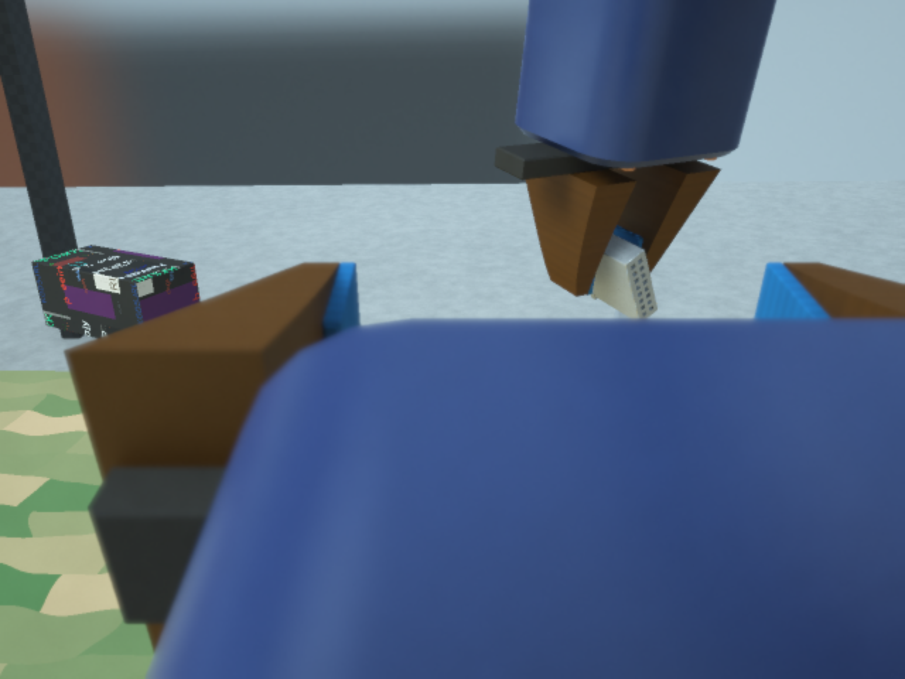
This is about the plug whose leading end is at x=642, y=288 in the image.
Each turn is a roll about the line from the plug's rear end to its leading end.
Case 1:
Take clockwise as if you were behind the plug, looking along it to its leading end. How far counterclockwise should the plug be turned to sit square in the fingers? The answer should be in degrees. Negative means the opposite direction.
28
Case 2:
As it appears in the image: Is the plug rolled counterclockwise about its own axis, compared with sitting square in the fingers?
Yes
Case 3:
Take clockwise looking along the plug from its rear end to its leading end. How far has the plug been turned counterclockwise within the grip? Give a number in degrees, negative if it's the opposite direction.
-28
